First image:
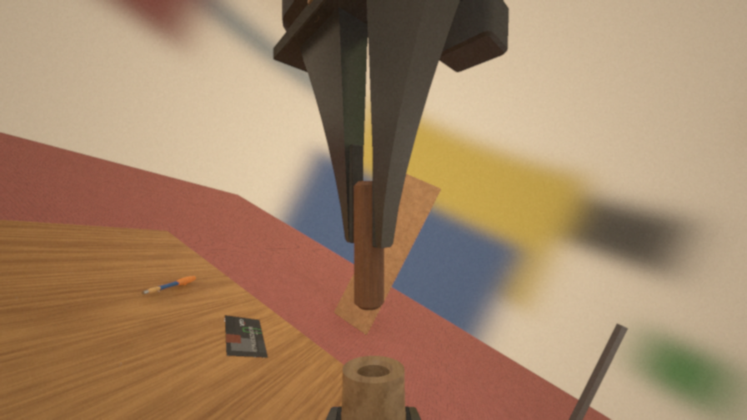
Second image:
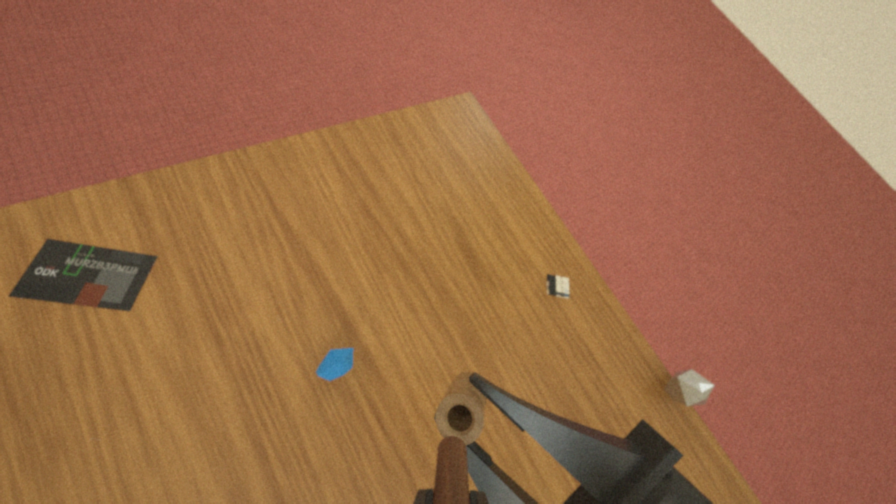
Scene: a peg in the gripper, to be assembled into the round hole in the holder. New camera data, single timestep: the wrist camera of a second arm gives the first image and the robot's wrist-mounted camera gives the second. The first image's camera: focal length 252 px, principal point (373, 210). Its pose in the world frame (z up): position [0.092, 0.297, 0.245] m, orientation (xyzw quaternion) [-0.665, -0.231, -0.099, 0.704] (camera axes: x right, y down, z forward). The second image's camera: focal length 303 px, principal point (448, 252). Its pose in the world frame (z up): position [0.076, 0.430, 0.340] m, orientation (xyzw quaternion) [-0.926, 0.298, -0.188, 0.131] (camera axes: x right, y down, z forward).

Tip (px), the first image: (369, 306)
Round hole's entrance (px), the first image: (373, 367)
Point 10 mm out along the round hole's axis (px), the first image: (373, 336)
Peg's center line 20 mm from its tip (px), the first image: (369, 249)
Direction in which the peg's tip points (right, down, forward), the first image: [0.00, 1.00, 0.02]
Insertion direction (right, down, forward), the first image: [0.00, 0.98, -0.18]
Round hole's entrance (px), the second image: (459, 419)
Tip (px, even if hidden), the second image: (452, 447)
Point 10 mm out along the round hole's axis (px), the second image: (456, 429)
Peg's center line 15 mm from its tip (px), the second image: (451, 477)
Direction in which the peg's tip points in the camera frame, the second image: [0.02, 0.01, 1.00]
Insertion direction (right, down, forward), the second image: [0.16, 0.14, 0.98]
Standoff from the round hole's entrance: 20 mm
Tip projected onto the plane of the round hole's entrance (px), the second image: (459, 424)
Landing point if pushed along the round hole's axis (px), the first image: (368, 369)

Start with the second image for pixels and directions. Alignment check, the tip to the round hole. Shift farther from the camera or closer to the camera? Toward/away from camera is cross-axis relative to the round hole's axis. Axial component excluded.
Closer

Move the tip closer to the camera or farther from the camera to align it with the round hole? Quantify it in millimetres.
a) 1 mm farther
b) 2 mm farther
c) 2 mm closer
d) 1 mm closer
c

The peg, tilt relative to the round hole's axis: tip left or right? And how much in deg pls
10° left

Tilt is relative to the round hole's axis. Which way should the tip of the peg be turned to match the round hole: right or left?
Right

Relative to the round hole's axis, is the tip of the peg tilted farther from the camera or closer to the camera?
Closer

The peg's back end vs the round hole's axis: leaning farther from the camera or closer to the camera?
Farther
